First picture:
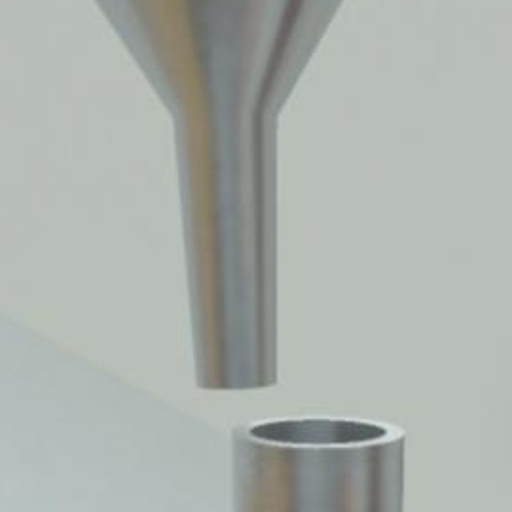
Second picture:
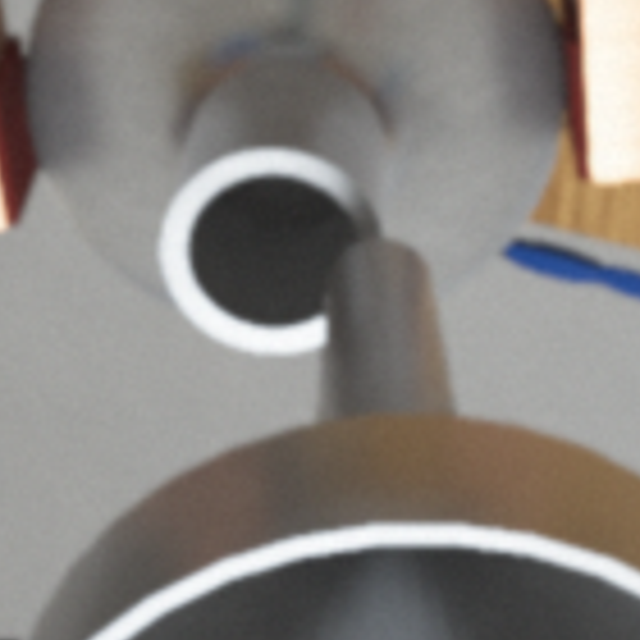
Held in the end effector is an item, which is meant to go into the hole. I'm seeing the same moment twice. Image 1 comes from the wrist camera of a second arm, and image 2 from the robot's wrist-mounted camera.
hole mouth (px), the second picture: [273, 252]

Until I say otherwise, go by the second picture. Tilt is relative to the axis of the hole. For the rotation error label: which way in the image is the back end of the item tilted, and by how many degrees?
Right, 2°

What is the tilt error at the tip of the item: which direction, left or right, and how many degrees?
Left, 2°

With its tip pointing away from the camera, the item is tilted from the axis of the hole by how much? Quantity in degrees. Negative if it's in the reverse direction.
0
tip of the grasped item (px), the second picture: [379, 285]
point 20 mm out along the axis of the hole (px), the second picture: [256, 373]
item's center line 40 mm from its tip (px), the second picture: [394, 585]
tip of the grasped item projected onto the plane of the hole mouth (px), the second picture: [380, 258]
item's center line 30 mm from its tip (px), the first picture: [224, 103]
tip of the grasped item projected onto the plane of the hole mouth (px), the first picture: [236, 428]
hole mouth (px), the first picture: [318, 431]
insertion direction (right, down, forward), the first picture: [-0.01, 0.98, 0.20]
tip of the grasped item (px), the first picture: [236, 384]
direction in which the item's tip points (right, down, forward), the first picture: [0.02, 0.98, 0.19]

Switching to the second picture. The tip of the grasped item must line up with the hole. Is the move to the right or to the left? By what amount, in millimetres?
left, 9.2 mm

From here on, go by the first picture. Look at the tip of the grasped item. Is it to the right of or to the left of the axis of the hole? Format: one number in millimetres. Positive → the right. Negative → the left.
-9.0
